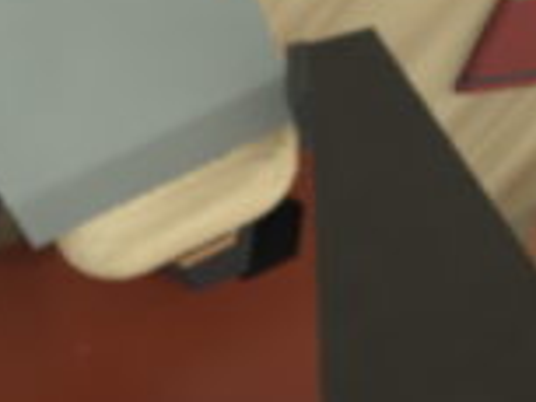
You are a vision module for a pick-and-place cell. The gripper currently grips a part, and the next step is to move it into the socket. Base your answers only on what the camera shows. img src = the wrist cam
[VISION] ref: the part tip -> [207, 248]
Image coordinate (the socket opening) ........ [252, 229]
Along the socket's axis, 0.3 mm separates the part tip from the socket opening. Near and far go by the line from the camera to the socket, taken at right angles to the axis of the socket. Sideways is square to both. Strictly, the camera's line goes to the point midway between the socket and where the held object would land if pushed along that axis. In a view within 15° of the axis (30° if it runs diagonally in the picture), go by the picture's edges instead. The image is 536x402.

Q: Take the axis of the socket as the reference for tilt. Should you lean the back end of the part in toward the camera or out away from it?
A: toward
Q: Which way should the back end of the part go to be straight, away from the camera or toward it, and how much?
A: Toward the camera, 2 degrees.
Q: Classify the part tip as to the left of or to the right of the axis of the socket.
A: left
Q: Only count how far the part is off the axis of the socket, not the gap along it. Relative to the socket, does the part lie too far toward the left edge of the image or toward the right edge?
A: It lies too far toward the left edge.
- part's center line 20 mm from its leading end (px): [155, 150]
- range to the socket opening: 20.1 cm
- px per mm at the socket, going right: 9.2
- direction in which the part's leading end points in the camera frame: [0.24, 0.55, 0.80]
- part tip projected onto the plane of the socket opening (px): [208, 249]
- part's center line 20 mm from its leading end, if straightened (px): [159, 155]
